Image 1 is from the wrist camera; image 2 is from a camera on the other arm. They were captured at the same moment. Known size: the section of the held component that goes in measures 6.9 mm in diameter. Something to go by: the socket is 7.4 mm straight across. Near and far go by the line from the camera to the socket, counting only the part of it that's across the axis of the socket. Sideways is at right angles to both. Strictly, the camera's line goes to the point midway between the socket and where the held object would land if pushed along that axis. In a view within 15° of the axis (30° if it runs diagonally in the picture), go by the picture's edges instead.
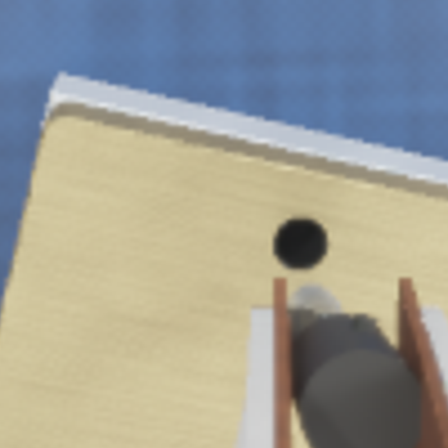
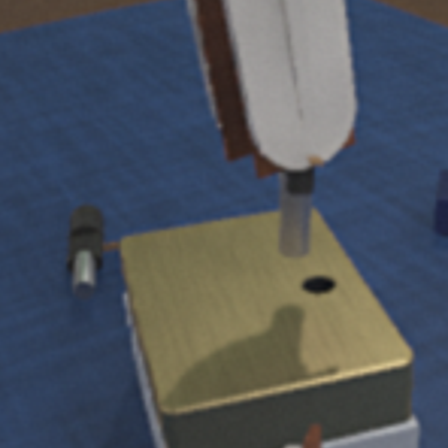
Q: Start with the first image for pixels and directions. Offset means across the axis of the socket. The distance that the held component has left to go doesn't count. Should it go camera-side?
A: Yes.

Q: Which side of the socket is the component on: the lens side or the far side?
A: the far side
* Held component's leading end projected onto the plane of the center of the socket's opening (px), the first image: (301, 285)
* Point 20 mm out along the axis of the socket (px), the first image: (323, 284)
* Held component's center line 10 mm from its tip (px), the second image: (295, 209)
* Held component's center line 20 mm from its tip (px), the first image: (329, 344)
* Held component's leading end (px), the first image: (312, 308)
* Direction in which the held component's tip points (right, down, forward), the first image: [-0.07, -0.03, 1.00]
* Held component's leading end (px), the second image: (294, 251)

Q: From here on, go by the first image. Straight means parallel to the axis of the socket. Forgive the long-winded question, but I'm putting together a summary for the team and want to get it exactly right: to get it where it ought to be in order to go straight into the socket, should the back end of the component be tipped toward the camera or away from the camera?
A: Away
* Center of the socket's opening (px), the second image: (318, 284)
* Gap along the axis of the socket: 10.7 mm
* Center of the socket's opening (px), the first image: (300, 244)
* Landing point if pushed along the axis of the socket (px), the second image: (296, 293)
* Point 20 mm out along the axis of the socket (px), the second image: (316, 207)
